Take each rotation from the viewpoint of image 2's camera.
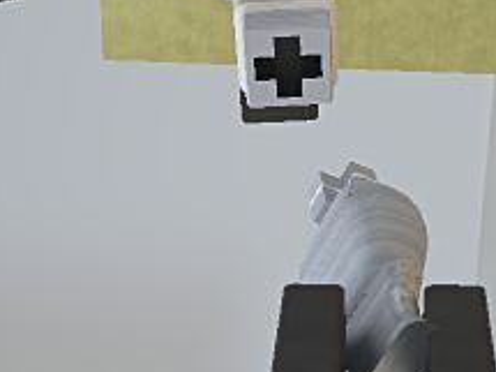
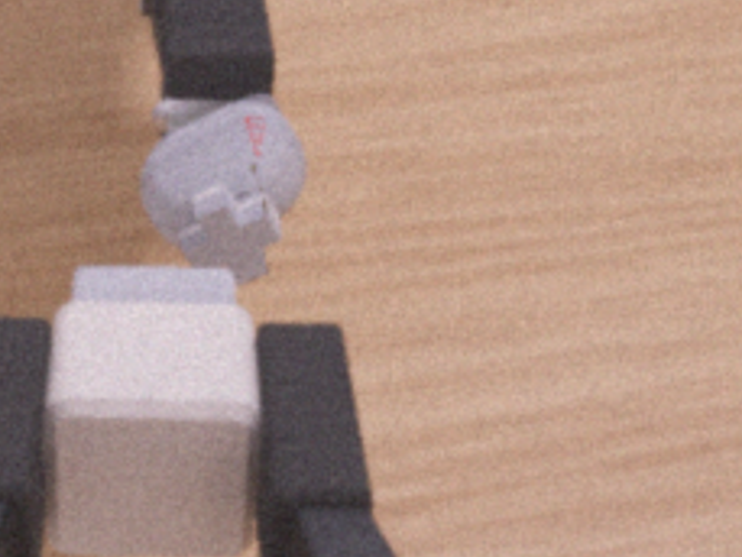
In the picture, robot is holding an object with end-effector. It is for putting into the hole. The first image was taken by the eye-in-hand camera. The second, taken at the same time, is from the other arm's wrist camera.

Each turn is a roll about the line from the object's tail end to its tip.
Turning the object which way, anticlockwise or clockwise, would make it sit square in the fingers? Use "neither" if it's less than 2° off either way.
clockwise

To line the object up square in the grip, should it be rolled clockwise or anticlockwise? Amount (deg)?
29° clockwise
